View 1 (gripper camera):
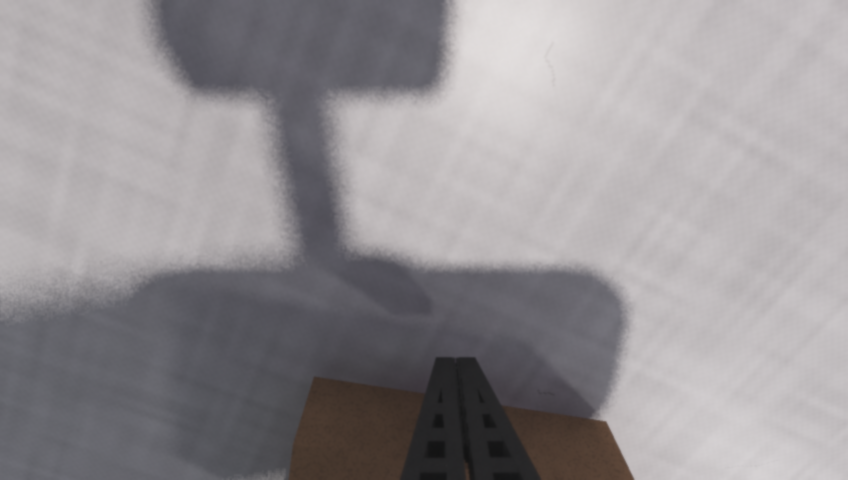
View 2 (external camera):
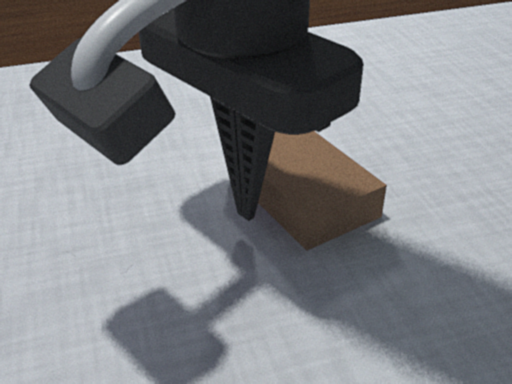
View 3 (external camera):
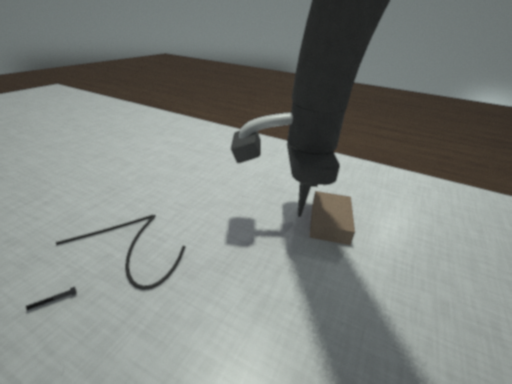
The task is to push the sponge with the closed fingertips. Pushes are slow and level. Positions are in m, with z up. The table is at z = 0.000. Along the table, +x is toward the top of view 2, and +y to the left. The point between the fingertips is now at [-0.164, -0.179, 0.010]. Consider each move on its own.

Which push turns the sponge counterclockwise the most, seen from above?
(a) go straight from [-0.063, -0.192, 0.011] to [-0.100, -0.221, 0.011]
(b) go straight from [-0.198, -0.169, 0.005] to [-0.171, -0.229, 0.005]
(b)

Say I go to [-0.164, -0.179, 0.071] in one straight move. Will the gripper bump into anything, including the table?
No

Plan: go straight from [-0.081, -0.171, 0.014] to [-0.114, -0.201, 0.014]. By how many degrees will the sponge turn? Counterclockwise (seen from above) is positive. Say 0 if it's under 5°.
0

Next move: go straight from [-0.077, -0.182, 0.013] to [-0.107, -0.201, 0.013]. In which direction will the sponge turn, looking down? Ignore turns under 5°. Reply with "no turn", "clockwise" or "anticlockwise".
no turn

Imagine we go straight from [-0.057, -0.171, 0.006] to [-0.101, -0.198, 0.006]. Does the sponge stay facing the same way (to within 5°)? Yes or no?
Yes

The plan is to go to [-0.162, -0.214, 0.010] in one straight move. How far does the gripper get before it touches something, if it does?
About 0.018 m

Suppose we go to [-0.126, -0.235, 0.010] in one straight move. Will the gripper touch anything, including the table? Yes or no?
Yes
